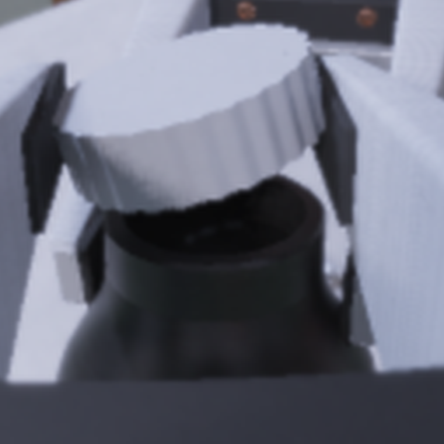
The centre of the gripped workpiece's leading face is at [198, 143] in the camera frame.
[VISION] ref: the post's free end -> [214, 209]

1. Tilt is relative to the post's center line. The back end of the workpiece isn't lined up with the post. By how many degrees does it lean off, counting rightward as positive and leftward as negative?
-14.5°
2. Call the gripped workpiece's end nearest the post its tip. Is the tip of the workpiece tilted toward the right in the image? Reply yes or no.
yes
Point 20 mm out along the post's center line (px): [213, 105]
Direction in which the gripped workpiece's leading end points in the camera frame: [0.27, 0.92, 0.28]
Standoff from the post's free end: 13.4 mm
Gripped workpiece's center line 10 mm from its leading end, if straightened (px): [197, 89]
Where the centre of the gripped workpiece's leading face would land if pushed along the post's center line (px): [200, 212]
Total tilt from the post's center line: 14.5 degrees
